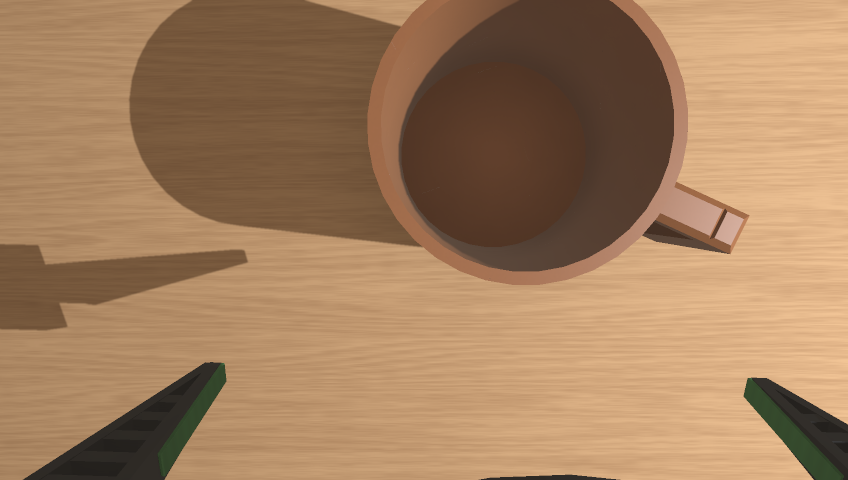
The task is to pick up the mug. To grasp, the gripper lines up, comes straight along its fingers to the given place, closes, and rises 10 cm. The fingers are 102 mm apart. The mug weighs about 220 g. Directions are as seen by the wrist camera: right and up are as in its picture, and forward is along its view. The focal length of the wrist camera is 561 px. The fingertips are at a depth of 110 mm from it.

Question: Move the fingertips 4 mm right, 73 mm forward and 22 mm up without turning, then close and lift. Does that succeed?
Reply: No.

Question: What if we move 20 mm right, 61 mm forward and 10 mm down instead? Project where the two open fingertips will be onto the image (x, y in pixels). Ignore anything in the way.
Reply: (360, 356) and (695, 366)

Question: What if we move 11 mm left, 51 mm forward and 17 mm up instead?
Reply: (249, 270) and (603, 279)

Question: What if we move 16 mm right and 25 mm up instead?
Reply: (308, 244) and (829, 257)
